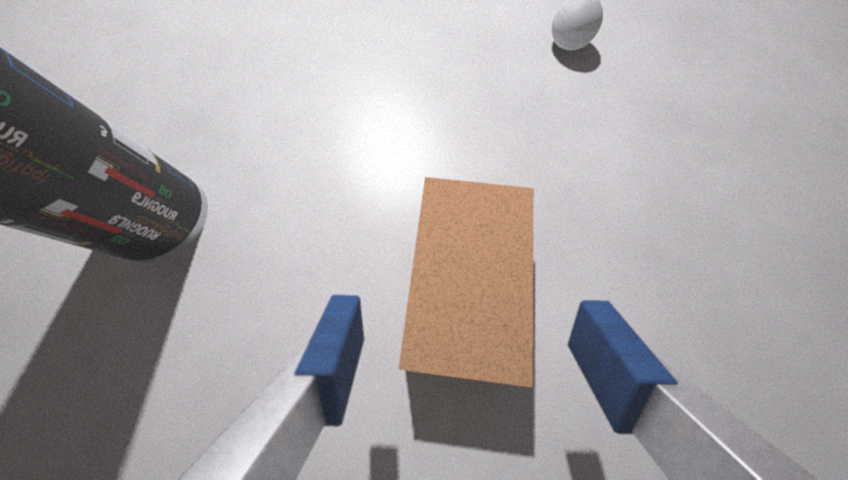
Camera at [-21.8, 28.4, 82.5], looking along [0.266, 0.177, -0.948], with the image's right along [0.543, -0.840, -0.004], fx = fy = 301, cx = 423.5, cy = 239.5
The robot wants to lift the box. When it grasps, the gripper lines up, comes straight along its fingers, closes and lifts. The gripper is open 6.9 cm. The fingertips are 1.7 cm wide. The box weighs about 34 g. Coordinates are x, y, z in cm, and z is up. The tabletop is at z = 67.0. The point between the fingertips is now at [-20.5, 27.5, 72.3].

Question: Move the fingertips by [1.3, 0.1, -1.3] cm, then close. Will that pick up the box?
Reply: No.

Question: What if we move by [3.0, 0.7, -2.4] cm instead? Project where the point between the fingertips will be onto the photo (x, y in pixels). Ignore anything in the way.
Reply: [481, 256]

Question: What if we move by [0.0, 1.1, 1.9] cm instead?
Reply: [442, 294]
